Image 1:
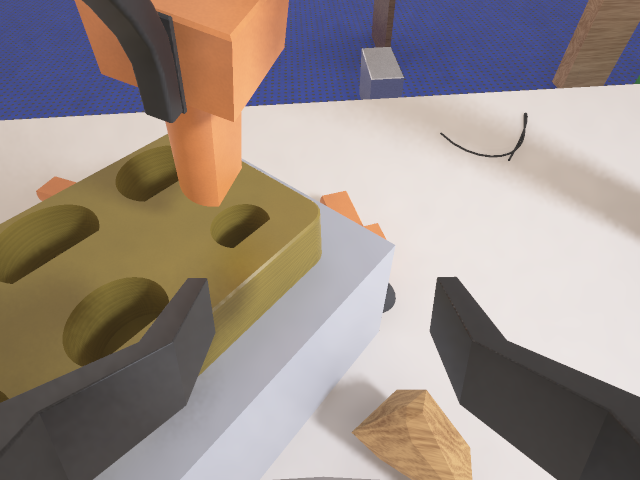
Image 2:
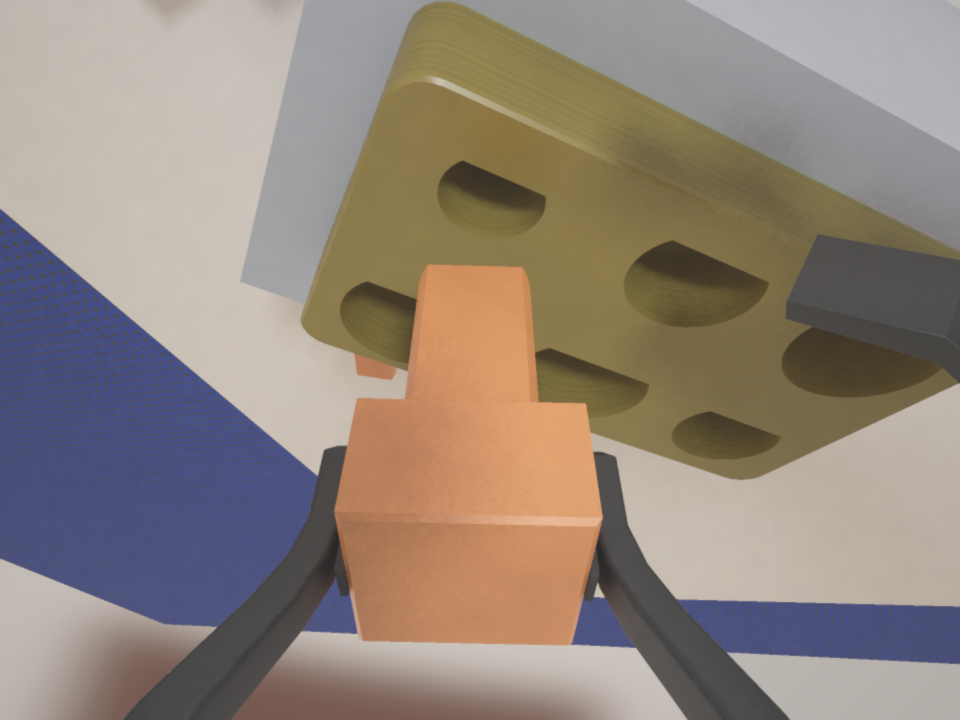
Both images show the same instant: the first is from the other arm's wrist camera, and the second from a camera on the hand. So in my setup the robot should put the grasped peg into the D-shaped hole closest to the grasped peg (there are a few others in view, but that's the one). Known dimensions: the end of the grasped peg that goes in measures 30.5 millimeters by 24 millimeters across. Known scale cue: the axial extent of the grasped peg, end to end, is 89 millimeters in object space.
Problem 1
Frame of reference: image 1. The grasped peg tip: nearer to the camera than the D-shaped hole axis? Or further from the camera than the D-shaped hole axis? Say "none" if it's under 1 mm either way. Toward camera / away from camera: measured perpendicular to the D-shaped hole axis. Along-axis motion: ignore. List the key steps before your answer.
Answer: Image 1: tip at (213, 180), D-shaped hole at (240, 225)
Image 2: tip at (474, 292), D-shaped hole at (491, 199)
Let g be the gap along the axis, d the offset away from image 1's camera, and s the offset to the right in image 1
s ≈ -6.4 mm
In image 1 it looks 23.5 mm out along the axis: 0.71 g + 0.71 d + 0.02 s = 23.5
In image 2 it looks -0.5 mm across the axis (right is positive): -0.74 d - 0.68 s = -0.5
Solving: g = 26.7 mm, d = 6.6 mm
Answer: further

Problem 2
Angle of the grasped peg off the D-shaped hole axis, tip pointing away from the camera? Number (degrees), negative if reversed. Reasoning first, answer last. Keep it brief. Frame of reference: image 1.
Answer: If it were straight, the grasped peg would be seen about 52° from end-on
It's seen about 39° from end-on
Its rear end leans 52 - 39 = 13° nearer to the camera, so its tip points further from the camera
Answer: 13

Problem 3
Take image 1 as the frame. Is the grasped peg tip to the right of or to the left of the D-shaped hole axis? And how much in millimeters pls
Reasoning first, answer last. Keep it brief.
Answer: Tip at (213, 180), D-shaped hole at (240, 225)
Gap along the axis ≈ 26.9 mm
Pushed straight in, it lands at (225, 219)
Its miss has a component of 12.5 px to the left
Scale that way ≈ 1.96 px/mm
Offset = 12.5 / 1.96 = 6.4 mm
Answer: left, 6.4 mm

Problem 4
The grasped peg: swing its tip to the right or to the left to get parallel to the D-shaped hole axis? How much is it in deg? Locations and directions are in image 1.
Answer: right, 7 degrees

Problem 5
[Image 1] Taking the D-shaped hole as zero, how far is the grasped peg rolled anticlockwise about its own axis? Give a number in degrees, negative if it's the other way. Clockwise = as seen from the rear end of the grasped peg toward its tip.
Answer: 23
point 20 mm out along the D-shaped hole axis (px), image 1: (232, 196)
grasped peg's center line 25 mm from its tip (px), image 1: (209, 141)
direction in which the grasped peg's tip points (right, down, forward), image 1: [-0.17, 0.50, 0.85]
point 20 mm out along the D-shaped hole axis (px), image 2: (482, 251)
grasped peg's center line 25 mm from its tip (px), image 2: (472, 352)
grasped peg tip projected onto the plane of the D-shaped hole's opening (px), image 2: (485, 222)

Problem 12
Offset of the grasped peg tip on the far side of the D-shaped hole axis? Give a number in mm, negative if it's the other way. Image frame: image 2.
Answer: 9.1

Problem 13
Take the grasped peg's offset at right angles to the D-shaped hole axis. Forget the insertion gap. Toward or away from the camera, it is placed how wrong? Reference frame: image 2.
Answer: Too far away from the camera
